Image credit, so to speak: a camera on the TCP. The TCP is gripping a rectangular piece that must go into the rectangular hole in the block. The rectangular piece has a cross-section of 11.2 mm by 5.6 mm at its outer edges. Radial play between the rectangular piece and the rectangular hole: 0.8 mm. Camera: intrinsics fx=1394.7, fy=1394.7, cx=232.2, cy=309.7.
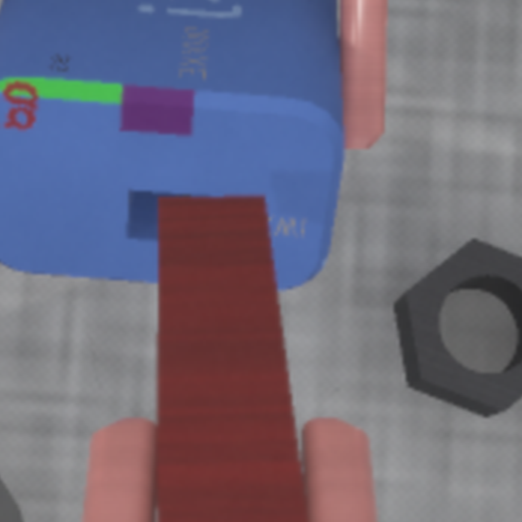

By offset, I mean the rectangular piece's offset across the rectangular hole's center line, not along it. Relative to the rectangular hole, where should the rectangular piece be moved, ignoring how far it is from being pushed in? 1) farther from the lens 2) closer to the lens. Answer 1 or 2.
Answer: 1

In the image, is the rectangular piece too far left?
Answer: No

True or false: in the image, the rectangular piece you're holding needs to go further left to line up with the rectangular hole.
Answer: True

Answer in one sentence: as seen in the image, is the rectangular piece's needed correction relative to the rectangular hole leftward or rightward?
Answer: Its needed correction is leftward.

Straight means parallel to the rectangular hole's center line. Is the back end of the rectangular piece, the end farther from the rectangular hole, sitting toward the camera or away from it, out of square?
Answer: Toward the camera

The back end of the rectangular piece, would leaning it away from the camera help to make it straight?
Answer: Yes

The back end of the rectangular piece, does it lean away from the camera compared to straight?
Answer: No

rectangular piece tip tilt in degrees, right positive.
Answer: -3.4

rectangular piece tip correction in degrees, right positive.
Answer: 3.4

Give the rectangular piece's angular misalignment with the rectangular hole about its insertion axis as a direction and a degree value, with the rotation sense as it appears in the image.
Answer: anticlockwise 4.4 deg

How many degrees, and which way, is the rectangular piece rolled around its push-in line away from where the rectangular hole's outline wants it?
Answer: 4.4° counterclockwise.
